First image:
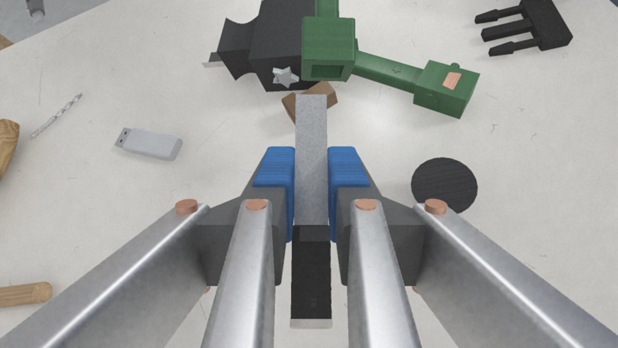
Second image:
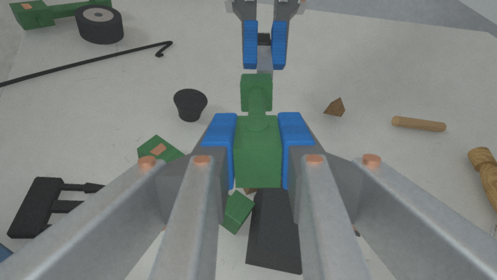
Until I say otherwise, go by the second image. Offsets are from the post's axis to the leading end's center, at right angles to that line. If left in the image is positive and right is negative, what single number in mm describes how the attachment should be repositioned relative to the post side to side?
-6 mm

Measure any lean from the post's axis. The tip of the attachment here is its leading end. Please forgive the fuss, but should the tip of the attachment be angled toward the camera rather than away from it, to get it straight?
Yes

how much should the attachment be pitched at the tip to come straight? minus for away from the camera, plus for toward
+9°

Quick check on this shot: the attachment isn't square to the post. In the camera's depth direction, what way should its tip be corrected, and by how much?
Toward the camera, 9°
